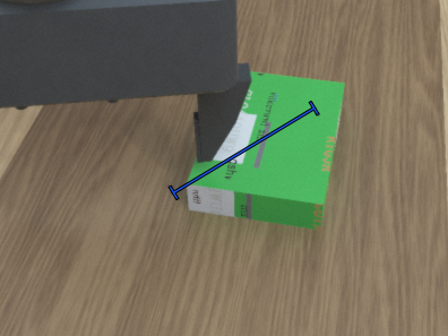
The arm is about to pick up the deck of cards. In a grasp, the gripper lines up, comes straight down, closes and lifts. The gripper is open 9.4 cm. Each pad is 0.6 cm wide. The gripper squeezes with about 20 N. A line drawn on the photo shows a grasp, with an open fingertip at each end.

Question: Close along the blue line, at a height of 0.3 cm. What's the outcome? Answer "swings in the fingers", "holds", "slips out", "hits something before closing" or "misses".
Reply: hits something before closing
